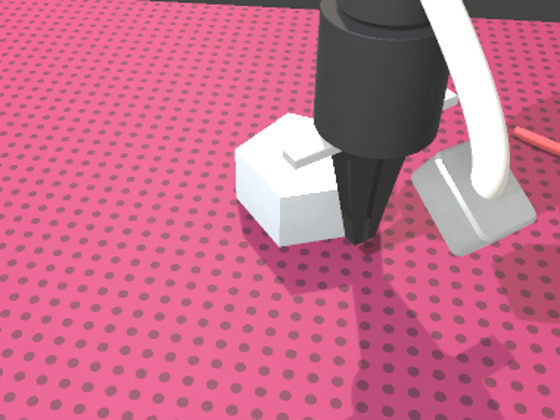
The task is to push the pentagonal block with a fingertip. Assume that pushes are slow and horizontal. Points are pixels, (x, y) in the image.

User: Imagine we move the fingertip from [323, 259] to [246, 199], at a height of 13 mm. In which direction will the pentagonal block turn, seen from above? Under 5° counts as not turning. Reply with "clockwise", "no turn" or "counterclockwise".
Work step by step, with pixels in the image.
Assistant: In the image, it goes mostly left.
The center of mass is at [305, 178]. Projected to the push's height, it's at [305, 185].
The push's line passes below the center of mass.
Pushing left, below the center of mass, turns it clockwise.
Answer: clockwise
